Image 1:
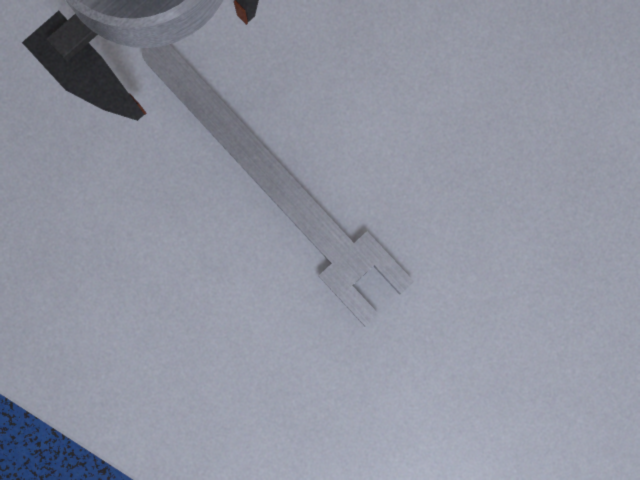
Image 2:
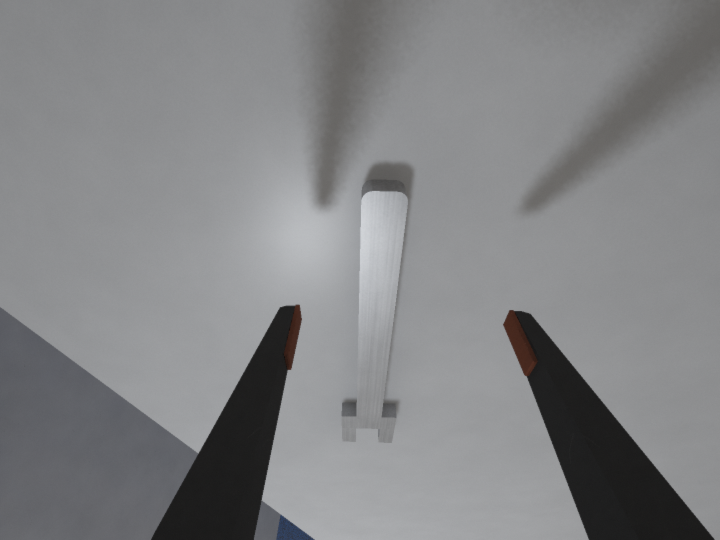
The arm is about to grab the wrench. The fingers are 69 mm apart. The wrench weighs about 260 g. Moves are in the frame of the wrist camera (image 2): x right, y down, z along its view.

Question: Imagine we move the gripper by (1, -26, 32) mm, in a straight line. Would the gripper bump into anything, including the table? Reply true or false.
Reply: true

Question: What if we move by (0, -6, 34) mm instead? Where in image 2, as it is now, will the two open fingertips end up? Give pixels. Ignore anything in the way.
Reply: (314, 289) and (471, 293)

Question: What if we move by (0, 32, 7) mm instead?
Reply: (304, 397) and (496, 402)

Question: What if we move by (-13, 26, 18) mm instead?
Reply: (276, 372) and (451, 376)

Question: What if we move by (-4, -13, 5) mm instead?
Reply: (291, 272) and (486, 276)
